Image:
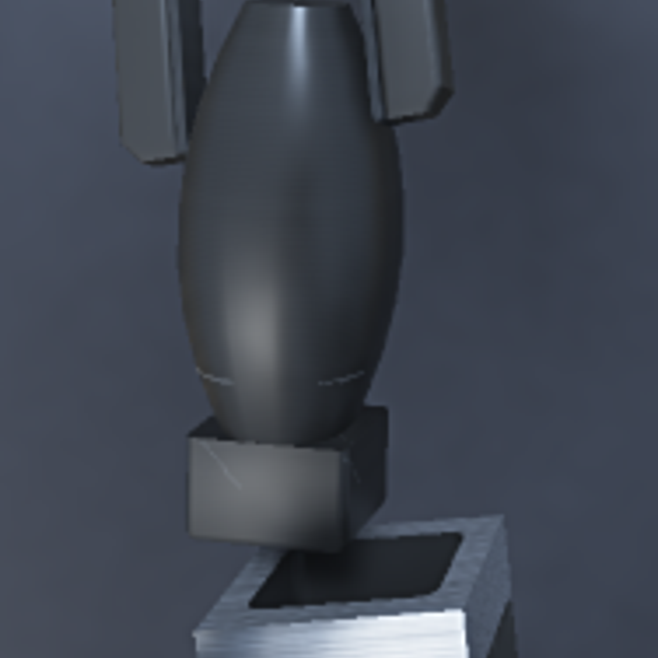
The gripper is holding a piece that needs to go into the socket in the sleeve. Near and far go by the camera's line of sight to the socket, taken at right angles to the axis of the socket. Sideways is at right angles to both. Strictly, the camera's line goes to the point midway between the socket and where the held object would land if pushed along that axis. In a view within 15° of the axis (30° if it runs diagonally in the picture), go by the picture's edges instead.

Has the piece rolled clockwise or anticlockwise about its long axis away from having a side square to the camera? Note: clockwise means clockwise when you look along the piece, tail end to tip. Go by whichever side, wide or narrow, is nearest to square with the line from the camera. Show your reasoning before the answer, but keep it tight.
Across its tip, its midline runs from (215, 514) to (363, 527)
Square to the camera, that would run from (206, 528) to (368, 513)
So it's rolled about 24° clockwise
Answer: Clockwise

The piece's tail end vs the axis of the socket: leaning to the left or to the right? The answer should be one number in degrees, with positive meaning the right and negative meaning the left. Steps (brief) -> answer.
Tip at (289, 520)
30 mm back along its center line: (294, 199)
If it were straight, that would be at (251, 199)
The difference has a component of 43.5 px to the right
At about 12.17 px/mm, that's 43.5 / 12.17 = 3.6 mm
Its tail end leans asin(3.6 / 30) = 7° that way, so its tip points to the left
Answer: +7

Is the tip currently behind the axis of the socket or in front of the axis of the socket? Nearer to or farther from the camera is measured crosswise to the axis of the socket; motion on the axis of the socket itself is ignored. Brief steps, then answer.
Tip at (289, 520), socket at (360, 568)
Gap along the axis ≈ 2.2 mm
Pushed straight in, it lands at (292, 543)
Its miss has a component of 39.8 px away from the viewer
Scale that way ≈ 4.65 px/mm
Offset = 39.8 / 4.65 = 8.6 mm
Answer: Behind

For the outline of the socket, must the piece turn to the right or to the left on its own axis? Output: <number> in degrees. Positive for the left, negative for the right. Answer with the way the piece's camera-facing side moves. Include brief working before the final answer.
Across its tip, its midline runs from (215, 514) to (363, 527)
Matched to the socket, that would run from (212, 517) to (365, 524)
So it's rolled about 5° to the left
Answer: -5

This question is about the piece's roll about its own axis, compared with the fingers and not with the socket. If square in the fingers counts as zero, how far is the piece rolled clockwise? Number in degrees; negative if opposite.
+1

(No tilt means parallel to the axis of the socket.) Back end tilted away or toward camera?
toward
